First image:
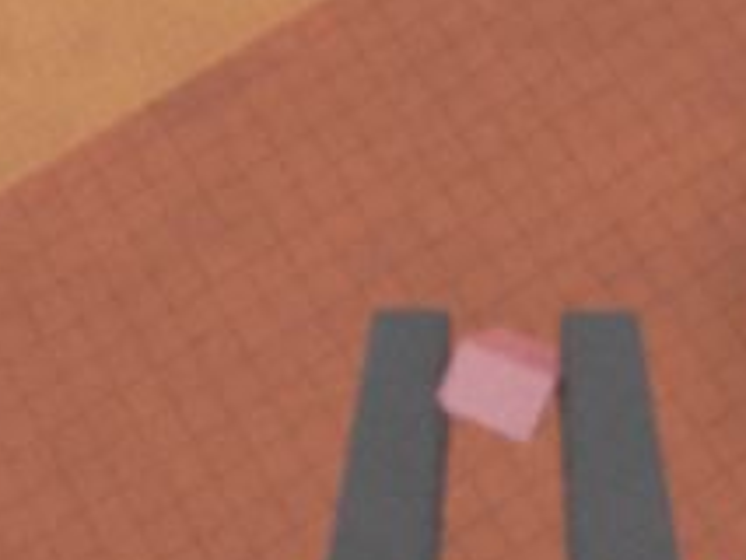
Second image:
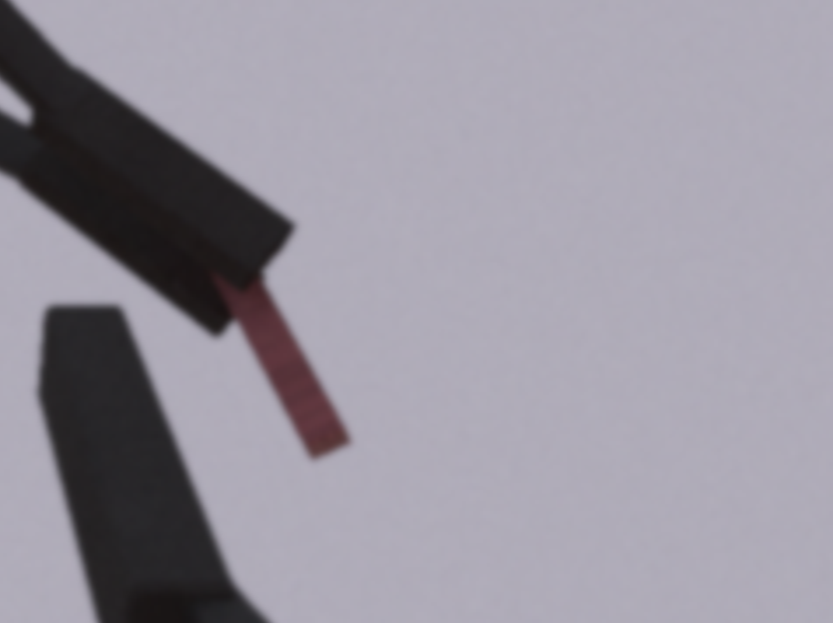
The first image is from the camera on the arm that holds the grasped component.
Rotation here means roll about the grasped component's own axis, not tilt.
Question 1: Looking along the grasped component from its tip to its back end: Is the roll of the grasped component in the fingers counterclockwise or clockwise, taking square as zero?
Counterclockwise
